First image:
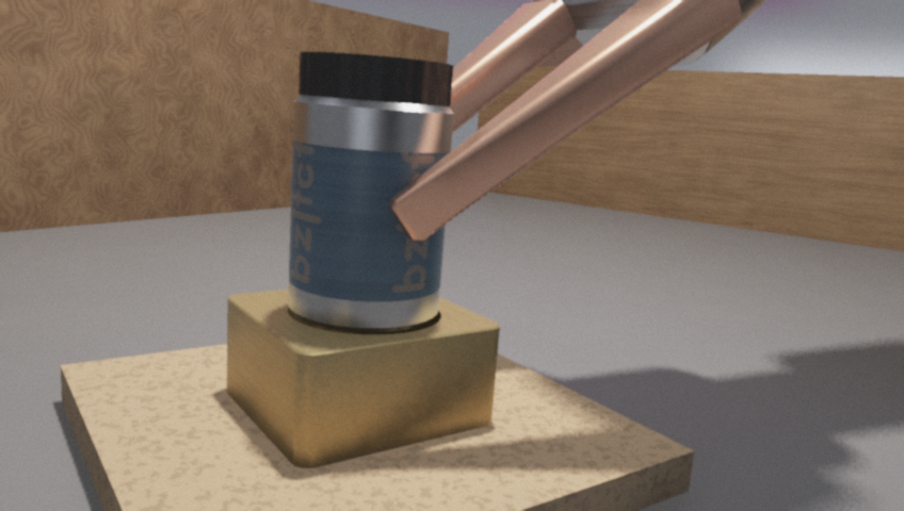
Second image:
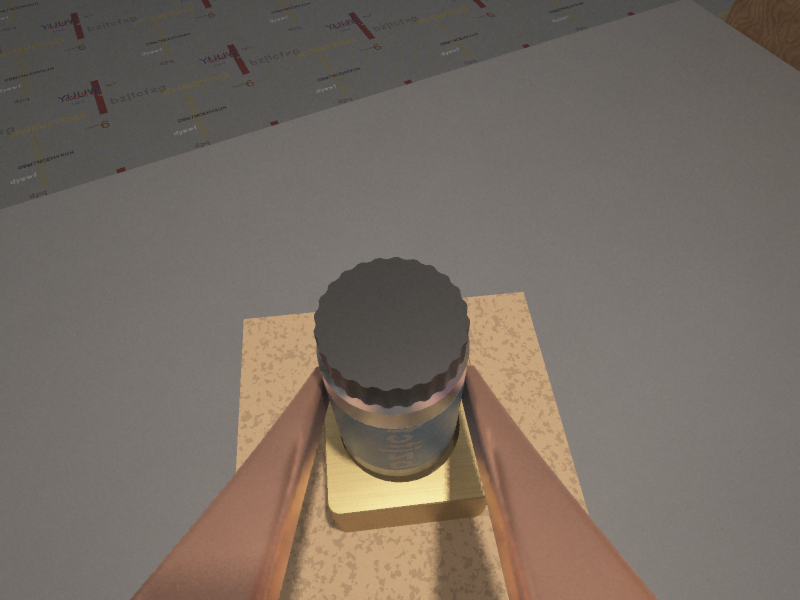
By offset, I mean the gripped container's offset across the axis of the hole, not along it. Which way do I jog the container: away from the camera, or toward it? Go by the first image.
away

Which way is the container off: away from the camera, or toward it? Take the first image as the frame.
toward
